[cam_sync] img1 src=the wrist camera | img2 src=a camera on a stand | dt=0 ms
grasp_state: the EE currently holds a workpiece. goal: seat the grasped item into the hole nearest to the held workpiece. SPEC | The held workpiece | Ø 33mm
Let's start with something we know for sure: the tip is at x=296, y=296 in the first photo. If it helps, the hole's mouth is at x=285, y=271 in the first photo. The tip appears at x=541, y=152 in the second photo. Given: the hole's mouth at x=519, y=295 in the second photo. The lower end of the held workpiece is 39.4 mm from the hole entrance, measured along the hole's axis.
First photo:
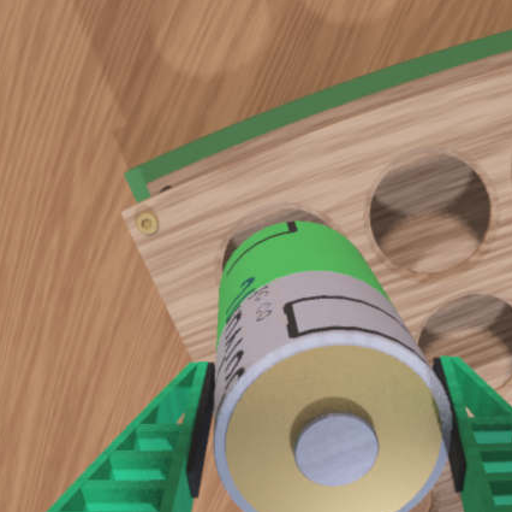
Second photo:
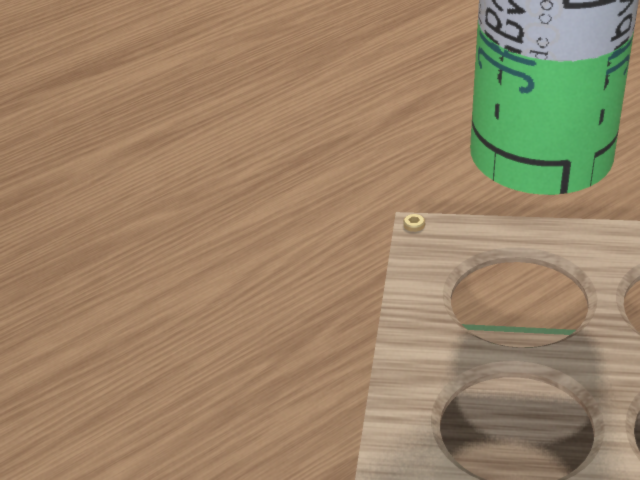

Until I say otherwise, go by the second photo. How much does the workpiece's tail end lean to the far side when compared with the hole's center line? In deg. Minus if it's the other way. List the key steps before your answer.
Tip at x=541, y=152
30 mm back along its center line: x=553, y=39
If it were straight, that would be at x=548, y=37
The difference has a component of 1.6 px to the near side
At about 2.28 px/mm, that's 1.6 / 2.28 = 0.7 mm
Its tail end leans asin(0.7 / 30) = 1° that way, so its tip points to the far side
=> -1
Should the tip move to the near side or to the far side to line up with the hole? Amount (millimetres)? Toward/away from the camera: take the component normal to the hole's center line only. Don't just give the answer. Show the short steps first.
The second photo: tip at x=541, y=152, hole at x=519, y=295
The first photo: tip at x=296, y=296, hole at x=285, y=271
Let g be the gap along the axis, d the offset away from the second photo's camera, and s the offset to the right in the second photo
s ≈ 3.3 mm
In the second photo it looks 33.4 mm out along the axis: 0.75 g + 0.66 d = 33.4
In the first photo it looks 5.5 mm out along the axis: 0.29 g - 0.93 d - 0.23 s = 5.5
Solving: g = 39.6 mm, d = 5.6 mm
=> 5.6 mm to the near side
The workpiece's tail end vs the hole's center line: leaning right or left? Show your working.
Tip at x=541, y=152
30 mm back along its center line: x=553, y=39
If it were straight, that would be at x=548, y=37
The difference has a component of 5.0 px right
At about 4.7 px/mm, that's 5.0 / 4.7 = 1.1 mm
Its tail end leans asin(1.1 / 30) = 2° that way, so its tip points left
=> right
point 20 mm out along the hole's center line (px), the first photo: x=287, y=294
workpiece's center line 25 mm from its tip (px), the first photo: x=308, y=341
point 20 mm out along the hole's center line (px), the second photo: x=522, y=232
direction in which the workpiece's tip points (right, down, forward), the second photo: [0.03, 0.76, 0.64]
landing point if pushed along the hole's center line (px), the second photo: x=533, y=281
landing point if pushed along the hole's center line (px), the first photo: x=289, y=248
